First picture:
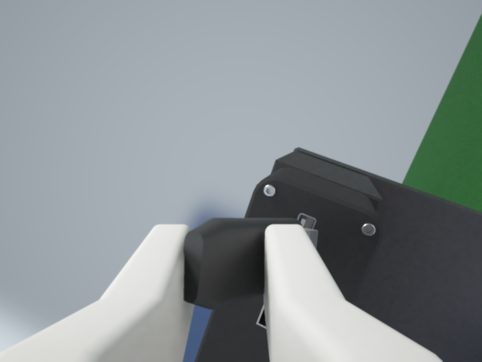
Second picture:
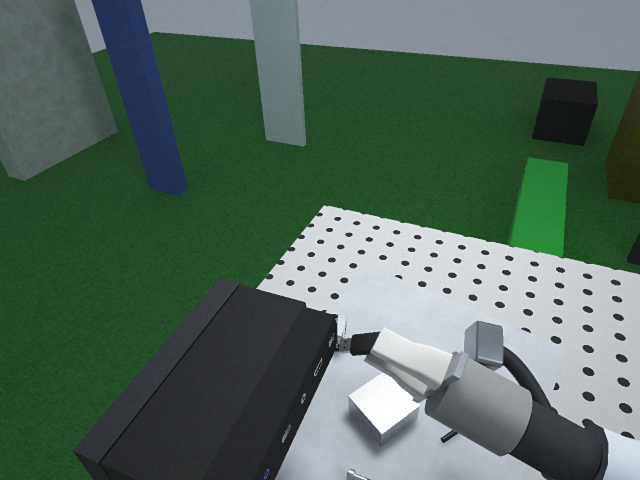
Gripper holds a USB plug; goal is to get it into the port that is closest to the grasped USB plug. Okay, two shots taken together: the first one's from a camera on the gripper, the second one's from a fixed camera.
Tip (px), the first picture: (309, 248)
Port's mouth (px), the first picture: (301, 233)
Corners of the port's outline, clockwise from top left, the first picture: (300, 213), (315, 219), (301, 253), (287, 247)
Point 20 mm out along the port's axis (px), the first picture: (293, 255)
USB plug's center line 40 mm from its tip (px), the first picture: (223, 261)
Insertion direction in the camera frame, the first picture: [0.28, -0.15, 0.95]
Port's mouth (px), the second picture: (331, 340)
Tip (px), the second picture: (340, 346)
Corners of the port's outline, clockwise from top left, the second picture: (334, 332), (334, 336), (329, 347), (328, 343)
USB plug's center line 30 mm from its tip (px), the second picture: (371, 343)
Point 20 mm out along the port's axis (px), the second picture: (353, 346)
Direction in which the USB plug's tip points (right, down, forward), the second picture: [-0.84, 0.20, 0.51]
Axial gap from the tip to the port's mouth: 8.4 mm
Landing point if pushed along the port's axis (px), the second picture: (331, 343)
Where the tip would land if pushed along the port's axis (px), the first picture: (312, 239)

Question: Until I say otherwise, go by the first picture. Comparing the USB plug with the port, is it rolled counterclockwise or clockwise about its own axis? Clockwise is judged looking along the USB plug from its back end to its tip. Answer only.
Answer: Counterclockwise

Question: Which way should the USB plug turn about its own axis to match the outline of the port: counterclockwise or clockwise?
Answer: Clockwise

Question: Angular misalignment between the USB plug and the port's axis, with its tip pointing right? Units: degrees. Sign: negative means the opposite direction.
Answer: 25

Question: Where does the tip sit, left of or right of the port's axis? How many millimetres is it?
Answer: Right, 3.9 mm

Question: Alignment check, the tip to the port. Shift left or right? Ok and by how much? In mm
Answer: Left, 3.9 mm

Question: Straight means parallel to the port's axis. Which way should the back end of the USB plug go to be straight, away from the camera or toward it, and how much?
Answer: Away from the camera, 7 degrees.

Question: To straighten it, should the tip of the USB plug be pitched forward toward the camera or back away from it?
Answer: The tip should be pitched forward toward the camera.

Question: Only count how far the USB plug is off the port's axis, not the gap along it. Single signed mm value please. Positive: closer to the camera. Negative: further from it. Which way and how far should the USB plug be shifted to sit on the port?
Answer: 0.9

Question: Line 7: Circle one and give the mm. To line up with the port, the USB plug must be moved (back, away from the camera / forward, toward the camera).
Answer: Forward, toward the camera, 0.9 mm
